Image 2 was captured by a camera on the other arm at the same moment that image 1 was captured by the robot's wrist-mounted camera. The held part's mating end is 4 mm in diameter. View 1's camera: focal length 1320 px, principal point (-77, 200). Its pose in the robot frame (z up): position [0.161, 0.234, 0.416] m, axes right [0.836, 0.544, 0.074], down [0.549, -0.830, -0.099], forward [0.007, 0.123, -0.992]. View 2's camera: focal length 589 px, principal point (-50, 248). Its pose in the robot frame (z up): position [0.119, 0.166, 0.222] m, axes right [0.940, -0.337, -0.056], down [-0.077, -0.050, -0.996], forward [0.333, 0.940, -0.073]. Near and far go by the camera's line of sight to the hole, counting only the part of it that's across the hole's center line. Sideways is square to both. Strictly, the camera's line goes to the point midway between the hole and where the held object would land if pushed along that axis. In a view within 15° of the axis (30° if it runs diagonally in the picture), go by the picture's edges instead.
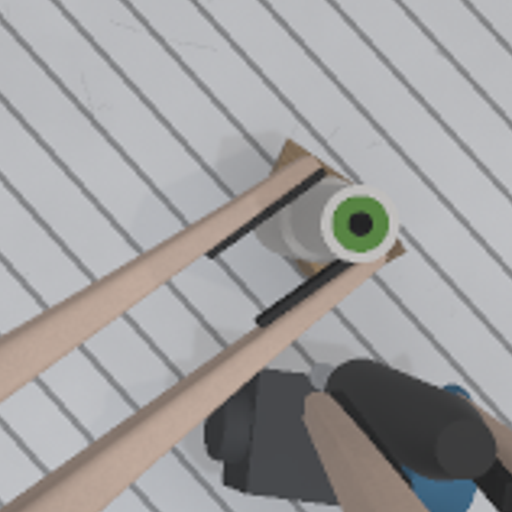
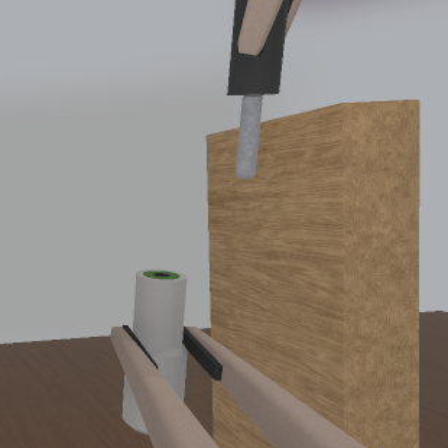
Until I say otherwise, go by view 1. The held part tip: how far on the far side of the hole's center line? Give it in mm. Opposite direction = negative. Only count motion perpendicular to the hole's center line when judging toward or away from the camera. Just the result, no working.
-8
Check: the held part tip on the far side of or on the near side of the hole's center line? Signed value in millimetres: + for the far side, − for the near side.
-8
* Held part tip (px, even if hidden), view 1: (321, 375)
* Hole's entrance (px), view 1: (360, 223)
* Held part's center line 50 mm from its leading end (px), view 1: (456, 444)
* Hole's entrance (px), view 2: (161, 275)
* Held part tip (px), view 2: (244, 177)
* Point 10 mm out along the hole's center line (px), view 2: (163, 239)
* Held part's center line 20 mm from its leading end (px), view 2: (253, 84)
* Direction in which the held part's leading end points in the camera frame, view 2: [0.01, 0.98, 0.20]
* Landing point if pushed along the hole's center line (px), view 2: (233, 301)
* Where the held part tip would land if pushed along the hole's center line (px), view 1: (271, 349)
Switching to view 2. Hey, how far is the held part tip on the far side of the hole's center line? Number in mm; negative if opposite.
-20
